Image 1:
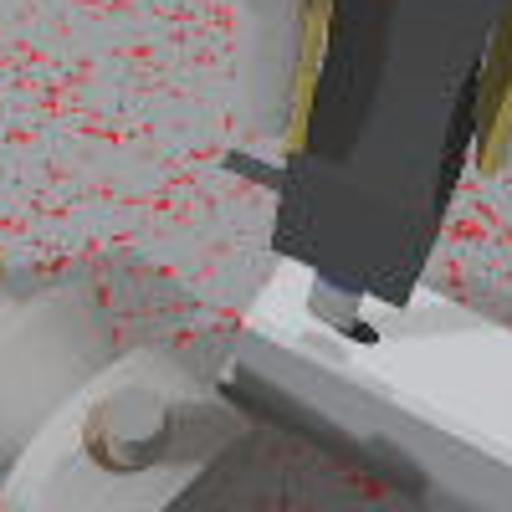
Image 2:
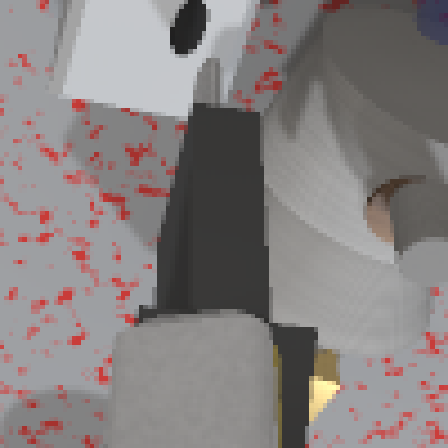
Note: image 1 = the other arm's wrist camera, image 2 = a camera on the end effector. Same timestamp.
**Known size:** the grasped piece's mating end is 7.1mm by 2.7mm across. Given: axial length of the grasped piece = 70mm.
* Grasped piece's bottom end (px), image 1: [329, 317]
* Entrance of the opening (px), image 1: [353, 328]
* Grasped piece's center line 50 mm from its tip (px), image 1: [402, 66]
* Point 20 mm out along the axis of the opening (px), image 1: [377, 247]
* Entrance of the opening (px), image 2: [188, 27]
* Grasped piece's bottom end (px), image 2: [207, 81]
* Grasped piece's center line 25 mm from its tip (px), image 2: [207, 267]
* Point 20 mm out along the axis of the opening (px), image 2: [185, 163]
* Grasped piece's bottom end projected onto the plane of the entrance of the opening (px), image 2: [207, 53]
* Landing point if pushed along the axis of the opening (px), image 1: [324, 333]
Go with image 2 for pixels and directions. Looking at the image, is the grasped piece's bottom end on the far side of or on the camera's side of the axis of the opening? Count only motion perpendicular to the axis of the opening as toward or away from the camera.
Far side
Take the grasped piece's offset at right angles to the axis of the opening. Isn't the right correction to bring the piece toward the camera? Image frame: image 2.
Yes
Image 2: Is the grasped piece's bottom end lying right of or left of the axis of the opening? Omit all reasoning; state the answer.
Right
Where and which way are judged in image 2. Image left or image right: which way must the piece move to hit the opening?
Image left
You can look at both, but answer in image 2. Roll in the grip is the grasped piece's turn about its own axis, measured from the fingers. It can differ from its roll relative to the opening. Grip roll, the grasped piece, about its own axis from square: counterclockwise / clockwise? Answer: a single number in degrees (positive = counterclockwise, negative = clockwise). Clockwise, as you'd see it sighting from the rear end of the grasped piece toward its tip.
-21
